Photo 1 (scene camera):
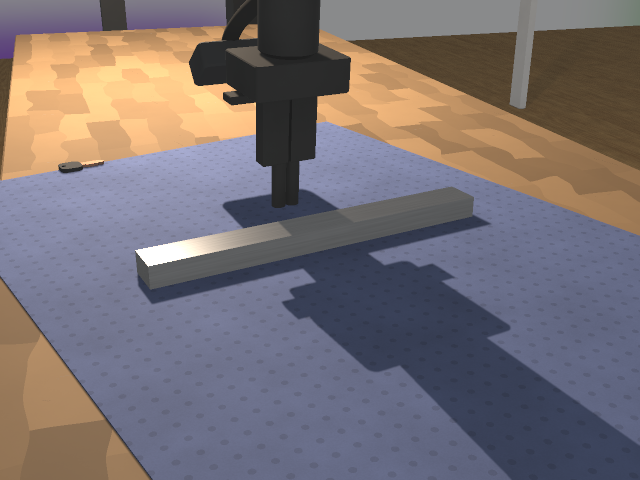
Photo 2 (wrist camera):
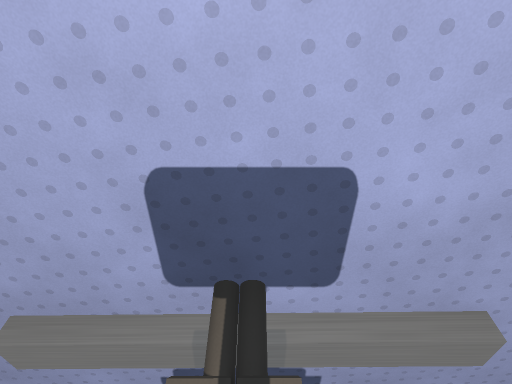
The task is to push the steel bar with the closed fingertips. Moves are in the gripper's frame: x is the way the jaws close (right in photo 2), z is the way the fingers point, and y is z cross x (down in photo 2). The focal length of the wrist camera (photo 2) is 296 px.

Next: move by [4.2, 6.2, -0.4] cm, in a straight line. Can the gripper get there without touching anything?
No
